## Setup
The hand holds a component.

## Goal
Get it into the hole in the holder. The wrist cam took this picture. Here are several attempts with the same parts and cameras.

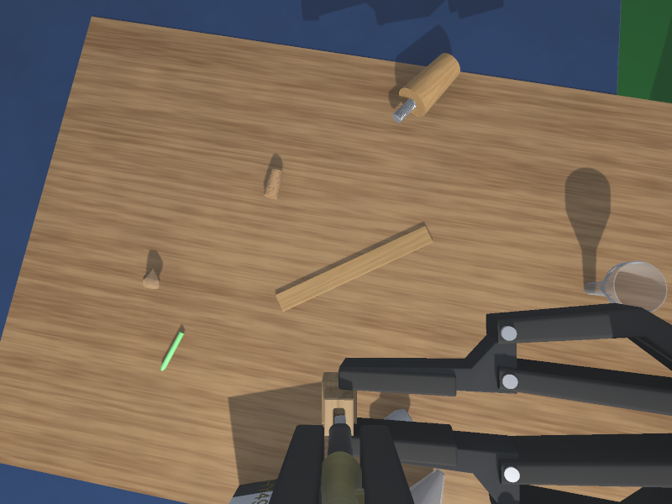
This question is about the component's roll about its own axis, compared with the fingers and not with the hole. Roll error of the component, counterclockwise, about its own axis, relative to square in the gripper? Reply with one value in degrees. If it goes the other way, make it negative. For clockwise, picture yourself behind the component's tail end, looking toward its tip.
4.4
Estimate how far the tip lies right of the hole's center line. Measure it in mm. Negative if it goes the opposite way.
1
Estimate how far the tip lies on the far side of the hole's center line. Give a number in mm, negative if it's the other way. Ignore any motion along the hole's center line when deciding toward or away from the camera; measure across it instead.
-4
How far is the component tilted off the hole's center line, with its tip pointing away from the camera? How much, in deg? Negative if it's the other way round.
0.2
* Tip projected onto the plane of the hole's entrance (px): [341, 406]
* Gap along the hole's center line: 15 mm

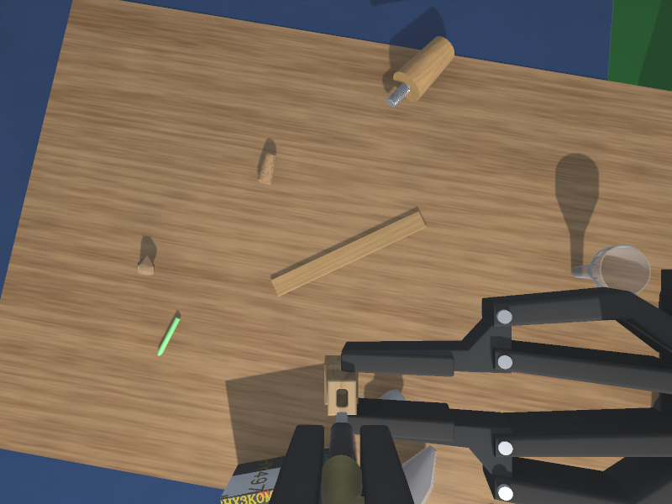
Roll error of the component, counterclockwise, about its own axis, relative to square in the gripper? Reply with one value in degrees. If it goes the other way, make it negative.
0.0
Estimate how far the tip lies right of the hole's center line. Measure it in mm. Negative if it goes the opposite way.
0
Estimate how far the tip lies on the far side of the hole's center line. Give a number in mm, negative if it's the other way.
-1
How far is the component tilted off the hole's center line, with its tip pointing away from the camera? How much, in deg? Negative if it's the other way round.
-0.6
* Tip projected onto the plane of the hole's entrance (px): [340, 394]
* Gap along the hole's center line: 20 mm

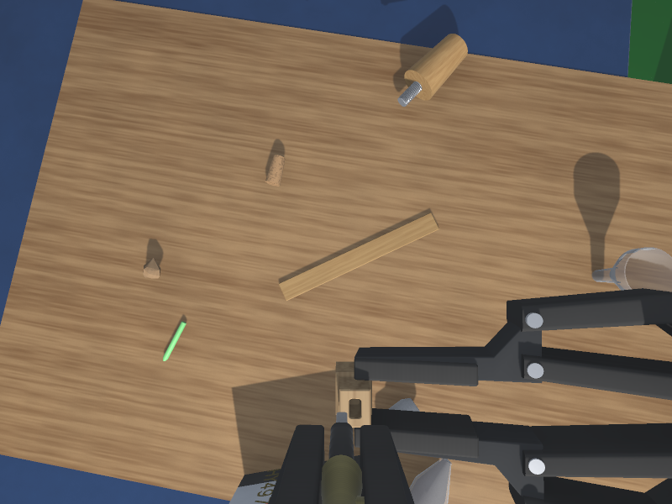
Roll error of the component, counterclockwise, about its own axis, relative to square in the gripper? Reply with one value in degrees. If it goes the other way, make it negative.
0.0
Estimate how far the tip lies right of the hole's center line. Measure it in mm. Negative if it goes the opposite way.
-4
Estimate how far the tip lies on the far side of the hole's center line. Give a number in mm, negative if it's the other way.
0
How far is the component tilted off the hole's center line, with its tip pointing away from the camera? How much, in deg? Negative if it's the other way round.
-1.6
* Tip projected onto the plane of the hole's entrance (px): [341, 408]
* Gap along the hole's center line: 9 mm

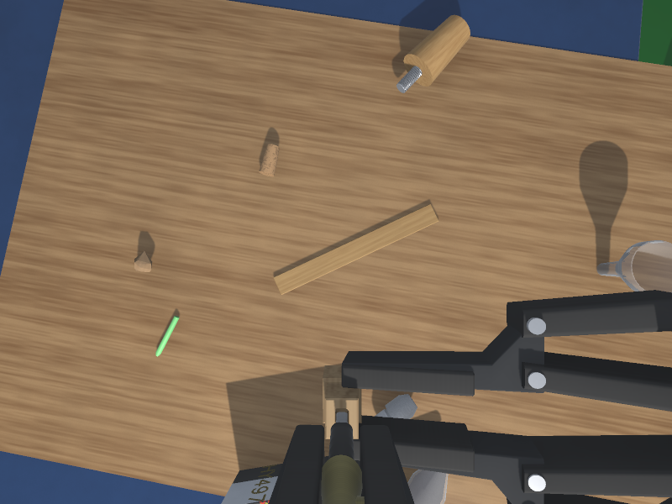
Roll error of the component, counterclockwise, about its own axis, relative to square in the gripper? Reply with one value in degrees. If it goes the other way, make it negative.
0.0
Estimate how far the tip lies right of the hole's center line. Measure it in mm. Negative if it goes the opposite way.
0
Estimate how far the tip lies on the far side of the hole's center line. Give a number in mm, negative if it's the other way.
0
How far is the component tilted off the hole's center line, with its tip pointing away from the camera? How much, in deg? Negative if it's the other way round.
0.0
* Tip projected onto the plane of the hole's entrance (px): [341, 419]
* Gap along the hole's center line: 1 mm

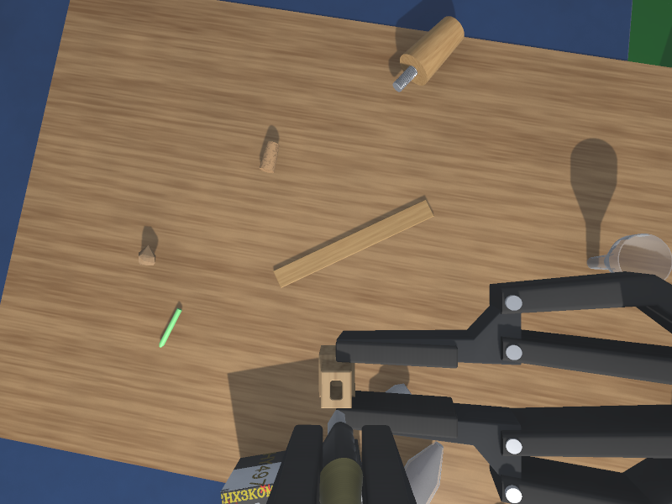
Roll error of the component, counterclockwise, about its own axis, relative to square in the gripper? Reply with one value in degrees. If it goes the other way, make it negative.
-30.9
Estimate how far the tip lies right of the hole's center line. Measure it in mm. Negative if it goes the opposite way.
0
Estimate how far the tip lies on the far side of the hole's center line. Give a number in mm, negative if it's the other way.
4
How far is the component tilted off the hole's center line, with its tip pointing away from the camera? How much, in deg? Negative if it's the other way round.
-1.7
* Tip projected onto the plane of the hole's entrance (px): [336, 403]
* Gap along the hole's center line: 11 mm

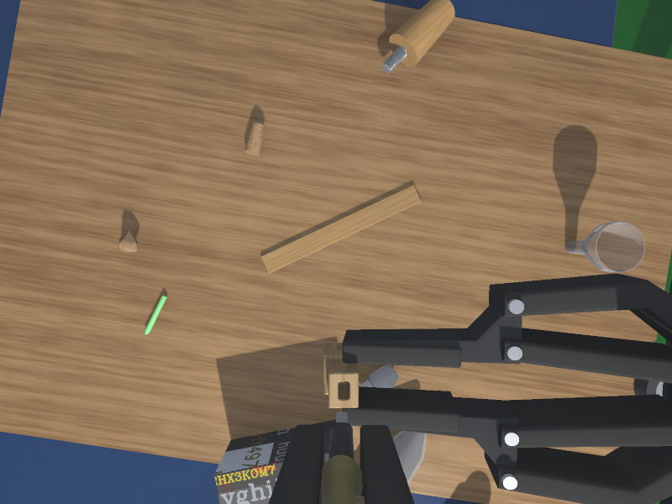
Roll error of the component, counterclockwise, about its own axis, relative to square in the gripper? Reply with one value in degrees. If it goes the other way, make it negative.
0.0
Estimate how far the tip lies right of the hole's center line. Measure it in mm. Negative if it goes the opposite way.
-2
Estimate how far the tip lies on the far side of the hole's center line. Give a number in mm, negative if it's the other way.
2
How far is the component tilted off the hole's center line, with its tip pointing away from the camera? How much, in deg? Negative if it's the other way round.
4.5
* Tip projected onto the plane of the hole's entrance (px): [339, 398]
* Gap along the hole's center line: 14 mm

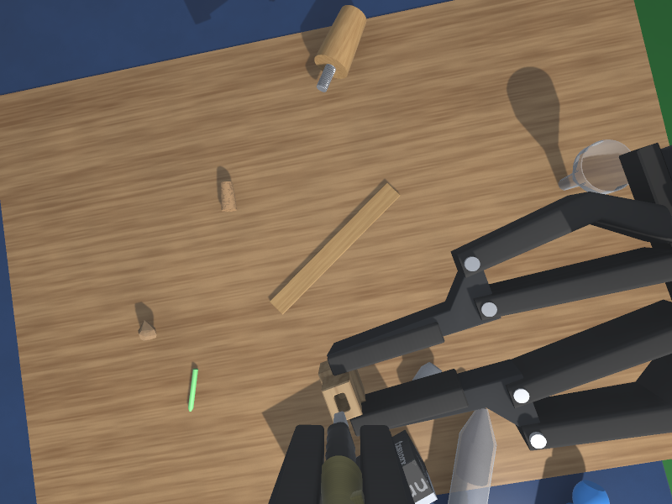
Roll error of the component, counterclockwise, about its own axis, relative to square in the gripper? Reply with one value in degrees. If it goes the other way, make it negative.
17.8
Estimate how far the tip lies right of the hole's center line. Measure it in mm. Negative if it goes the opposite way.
0
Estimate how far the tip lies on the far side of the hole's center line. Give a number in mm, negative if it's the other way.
0
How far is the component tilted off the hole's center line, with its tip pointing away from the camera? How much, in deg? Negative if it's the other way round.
-0.2
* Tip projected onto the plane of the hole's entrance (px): [341, 402]
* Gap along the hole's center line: 13 mm

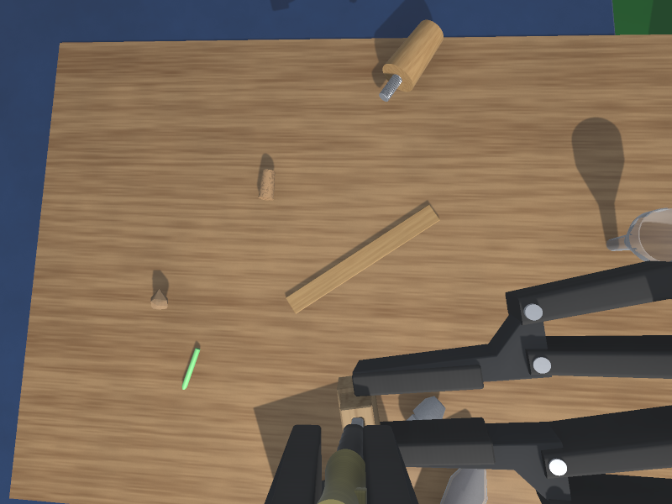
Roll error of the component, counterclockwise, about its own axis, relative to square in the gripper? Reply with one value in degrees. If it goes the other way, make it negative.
-0.3
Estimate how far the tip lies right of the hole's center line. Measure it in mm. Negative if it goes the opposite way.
0
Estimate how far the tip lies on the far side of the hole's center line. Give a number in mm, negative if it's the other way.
-2
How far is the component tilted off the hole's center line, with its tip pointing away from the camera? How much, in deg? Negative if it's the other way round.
3.9
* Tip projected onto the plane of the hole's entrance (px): [357, 420]
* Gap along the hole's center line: 4 mm
